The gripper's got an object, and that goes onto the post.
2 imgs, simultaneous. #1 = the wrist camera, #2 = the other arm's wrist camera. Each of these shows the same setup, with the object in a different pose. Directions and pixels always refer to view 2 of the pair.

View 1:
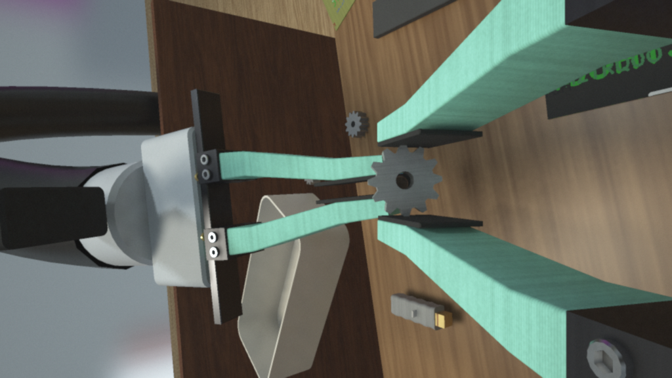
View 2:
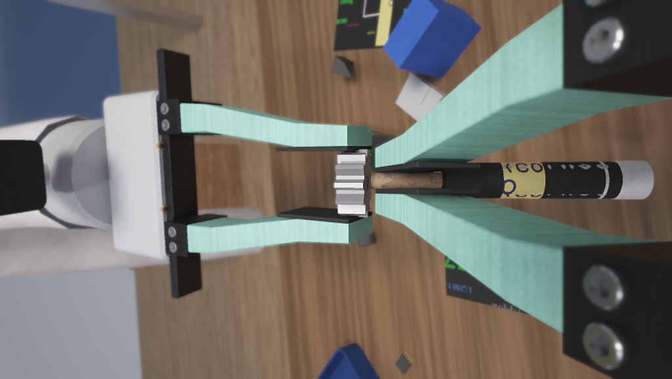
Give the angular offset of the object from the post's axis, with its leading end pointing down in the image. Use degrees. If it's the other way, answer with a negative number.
0.4

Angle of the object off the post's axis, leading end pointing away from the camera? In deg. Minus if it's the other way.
-3.6

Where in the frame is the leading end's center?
(367, 183)

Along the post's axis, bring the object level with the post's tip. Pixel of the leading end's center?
(370, 183)

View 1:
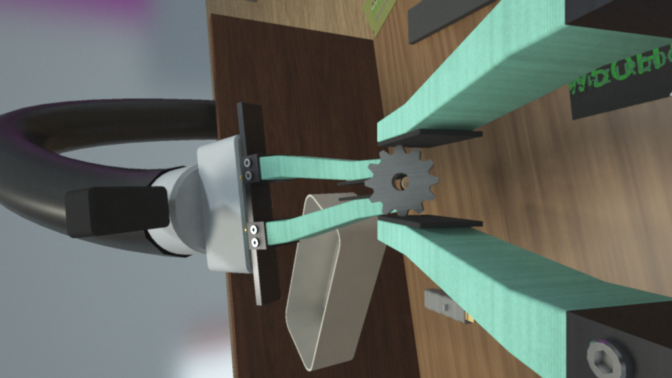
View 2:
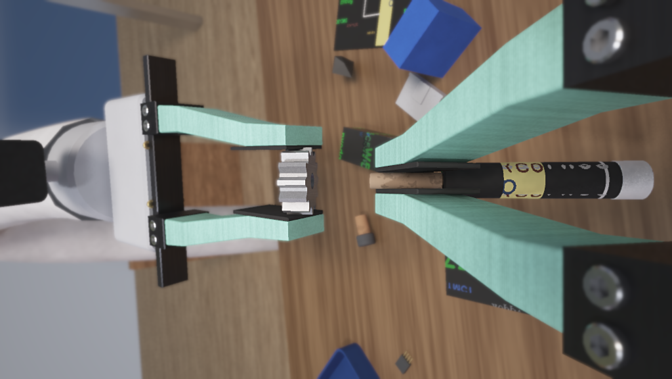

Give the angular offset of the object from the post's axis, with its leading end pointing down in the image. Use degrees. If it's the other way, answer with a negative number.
0.0

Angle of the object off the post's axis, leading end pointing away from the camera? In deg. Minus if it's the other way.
0.3

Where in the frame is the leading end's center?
(312, 181)

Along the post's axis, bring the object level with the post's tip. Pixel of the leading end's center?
(370, 180)
